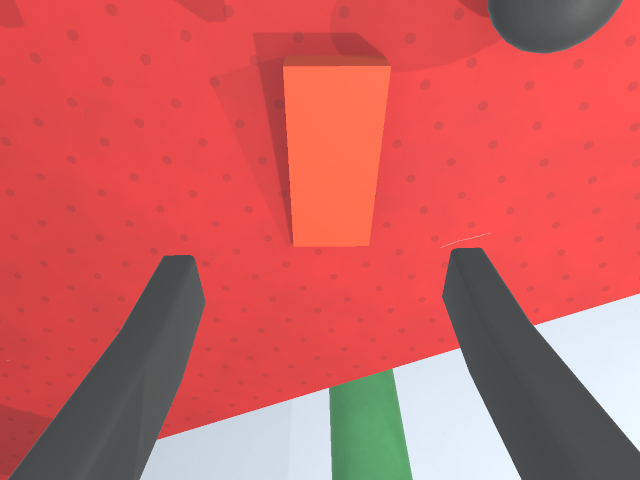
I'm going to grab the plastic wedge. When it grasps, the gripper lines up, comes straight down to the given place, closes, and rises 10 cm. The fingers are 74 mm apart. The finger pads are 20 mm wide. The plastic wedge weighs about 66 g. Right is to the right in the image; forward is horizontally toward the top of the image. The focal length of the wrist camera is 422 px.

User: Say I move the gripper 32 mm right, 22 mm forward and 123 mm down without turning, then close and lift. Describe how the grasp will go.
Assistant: A finger hits the plastic wedge on the way in.

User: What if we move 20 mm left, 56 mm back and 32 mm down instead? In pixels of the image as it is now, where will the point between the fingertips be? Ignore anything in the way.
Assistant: (275, 327)

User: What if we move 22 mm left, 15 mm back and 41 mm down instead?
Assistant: (267, 239)

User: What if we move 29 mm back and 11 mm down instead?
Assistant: (322, 319)

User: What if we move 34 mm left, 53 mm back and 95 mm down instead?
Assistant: (259, 239)
